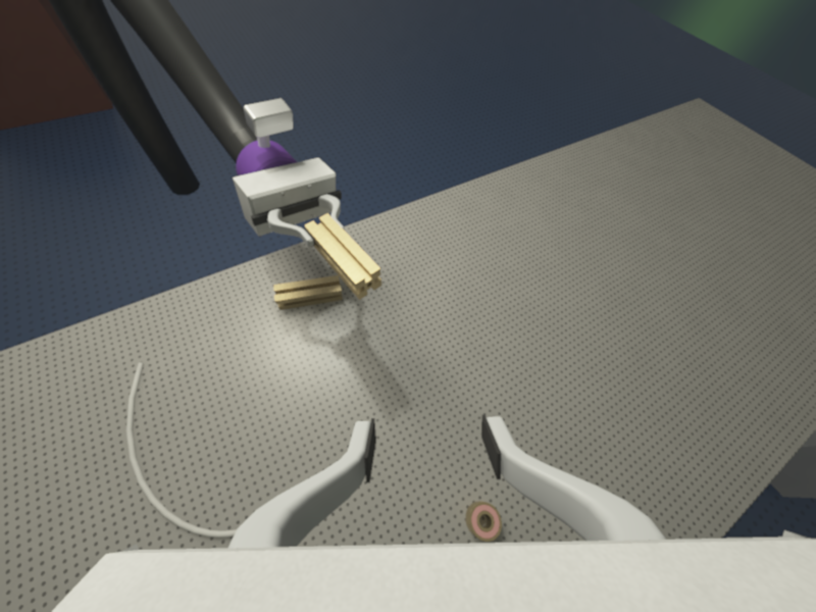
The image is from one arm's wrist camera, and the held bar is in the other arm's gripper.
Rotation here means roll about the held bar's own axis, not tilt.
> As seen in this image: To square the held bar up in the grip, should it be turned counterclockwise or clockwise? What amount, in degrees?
Clockwise, 11.0 degrees
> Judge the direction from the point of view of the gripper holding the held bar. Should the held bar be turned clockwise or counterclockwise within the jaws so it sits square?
Counterclockwise
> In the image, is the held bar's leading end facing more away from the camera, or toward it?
Toward
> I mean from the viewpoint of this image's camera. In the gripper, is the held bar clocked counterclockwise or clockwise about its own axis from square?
Counterclockwise
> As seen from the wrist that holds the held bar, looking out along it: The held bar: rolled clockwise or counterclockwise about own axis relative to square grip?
Clockwise
